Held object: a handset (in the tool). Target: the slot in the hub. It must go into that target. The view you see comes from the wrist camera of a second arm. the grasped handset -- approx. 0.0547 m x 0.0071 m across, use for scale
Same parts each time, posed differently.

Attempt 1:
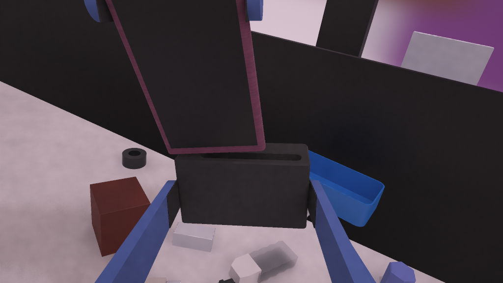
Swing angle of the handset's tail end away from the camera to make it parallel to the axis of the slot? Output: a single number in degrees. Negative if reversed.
+17.9
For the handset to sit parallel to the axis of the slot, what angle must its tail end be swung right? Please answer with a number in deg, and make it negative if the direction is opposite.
+7.4
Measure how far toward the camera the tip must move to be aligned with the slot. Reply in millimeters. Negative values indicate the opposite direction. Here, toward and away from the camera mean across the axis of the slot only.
+2
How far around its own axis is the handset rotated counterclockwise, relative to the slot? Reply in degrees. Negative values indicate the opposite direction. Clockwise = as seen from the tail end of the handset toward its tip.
0.0
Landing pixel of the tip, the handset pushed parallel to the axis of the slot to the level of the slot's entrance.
[216, 155]
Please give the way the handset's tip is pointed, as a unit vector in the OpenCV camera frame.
[0.11, 0.74, 0.66]

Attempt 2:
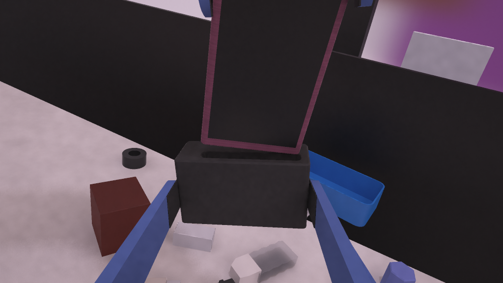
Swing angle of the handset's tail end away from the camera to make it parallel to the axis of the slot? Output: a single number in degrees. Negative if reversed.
+13.0
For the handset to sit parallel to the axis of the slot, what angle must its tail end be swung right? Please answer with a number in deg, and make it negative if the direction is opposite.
-10.1
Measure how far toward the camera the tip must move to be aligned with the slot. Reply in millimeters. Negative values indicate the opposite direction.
0
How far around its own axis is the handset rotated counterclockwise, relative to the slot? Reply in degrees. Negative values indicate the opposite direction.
+8.4
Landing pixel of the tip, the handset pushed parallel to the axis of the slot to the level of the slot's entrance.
[250, 155]
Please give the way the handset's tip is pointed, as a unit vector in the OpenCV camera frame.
[-0.17, 0.80, 0.58]

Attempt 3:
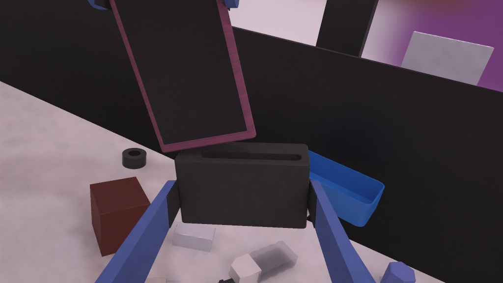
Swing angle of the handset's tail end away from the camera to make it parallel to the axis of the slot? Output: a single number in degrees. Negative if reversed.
-3.0
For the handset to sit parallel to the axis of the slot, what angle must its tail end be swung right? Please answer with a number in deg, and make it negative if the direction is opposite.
+11.2
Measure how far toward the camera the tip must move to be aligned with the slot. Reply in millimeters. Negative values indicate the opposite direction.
+5
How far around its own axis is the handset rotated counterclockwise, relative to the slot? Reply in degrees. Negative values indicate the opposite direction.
-0.2
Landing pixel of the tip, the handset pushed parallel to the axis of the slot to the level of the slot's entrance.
[209, 153]
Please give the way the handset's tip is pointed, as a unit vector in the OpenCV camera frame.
[0.21, 0.91, 0.36]

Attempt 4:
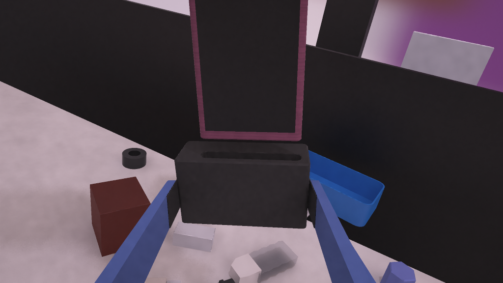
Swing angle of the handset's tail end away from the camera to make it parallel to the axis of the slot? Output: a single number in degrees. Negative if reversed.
0.0
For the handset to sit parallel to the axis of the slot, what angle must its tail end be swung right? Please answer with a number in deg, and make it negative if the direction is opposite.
0.0
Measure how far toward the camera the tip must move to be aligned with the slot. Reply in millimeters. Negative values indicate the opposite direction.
0
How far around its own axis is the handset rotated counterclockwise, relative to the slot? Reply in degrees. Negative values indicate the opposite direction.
0.0
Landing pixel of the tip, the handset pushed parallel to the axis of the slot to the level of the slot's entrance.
[250, 155]
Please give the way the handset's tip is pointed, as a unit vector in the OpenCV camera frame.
[0.01, 0.92, 0.40]

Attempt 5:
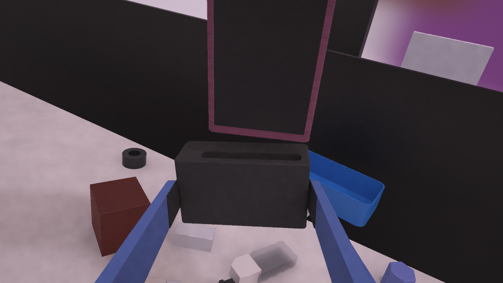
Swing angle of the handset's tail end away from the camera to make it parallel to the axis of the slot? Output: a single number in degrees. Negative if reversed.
+10.1
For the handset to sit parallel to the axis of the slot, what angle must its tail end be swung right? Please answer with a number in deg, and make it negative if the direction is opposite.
-4.4
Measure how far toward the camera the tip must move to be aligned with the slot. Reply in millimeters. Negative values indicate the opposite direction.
+1
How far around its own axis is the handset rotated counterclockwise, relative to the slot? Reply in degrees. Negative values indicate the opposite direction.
-0.7
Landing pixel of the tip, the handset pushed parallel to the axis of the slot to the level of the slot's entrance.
[258, 154]
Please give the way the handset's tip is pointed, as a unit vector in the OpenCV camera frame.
[-0.07, 0.83, 0.55]

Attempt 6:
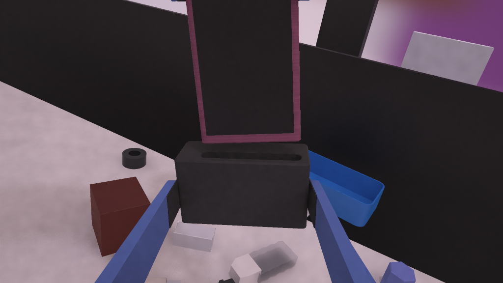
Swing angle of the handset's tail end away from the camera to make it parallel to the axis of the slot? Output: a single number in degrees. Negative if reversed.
-5.6
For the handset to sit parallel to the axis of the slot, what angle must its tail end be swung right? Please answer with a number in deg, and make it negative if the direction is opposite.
+2.6
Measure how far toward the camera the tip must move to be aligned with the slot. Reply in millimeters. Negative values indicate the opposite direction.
+2
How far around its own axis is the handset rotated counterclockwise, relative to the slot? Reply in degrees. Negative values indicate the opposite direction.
0.0
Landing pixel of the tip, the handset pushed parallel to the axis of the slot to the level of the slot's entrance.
[251, 153]
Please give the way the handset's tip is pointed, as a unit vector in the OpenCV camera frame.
[0.06, 0.95, 0.30]

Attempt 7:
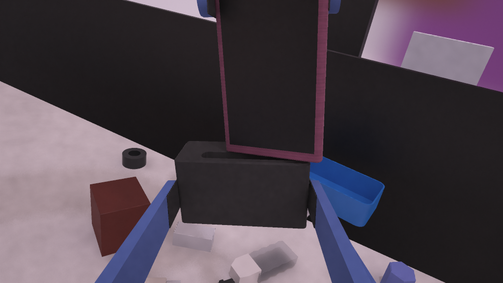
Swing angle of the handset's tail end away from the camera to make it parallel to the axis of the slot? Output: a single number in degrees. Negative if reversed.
-2.1
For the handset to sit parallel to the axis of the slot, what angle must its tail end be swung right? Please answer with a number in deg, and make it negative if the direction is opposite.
+1.7
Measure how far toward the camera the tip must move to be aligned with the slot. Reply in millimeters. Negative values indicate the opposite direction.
-2
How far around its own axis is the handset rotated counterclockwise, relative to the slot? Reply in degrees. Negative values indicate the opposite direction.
-16.5
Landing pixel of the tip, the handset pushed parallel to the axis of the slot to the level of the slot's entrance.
[272, 156]
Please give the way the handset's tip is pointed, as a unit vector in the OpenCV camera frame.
[0.04, 0.93, 0.36]

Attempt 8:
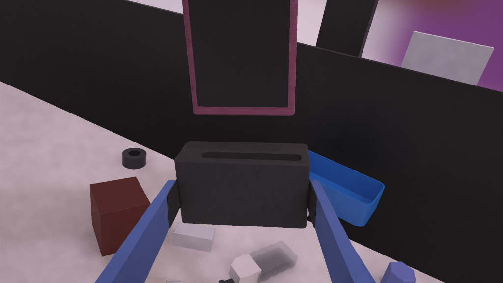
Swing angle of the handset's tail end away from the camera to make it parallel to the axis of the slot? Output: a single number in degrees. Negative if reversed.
0.0
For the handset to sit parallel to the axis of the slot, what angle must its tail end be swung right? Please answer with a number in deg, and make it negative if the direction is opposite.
+0.4
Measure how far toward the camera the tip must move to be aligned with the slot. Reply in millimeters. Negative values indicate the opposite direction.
+4
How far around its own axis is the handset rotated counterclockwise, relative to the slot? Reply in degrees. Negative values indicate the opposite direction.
-0.2
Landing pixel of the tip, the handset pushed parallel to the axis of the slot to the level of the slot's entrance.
[244, 152]
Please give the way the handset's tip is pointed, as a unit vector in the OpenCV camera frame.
[0.02, 0.92, 0.40]
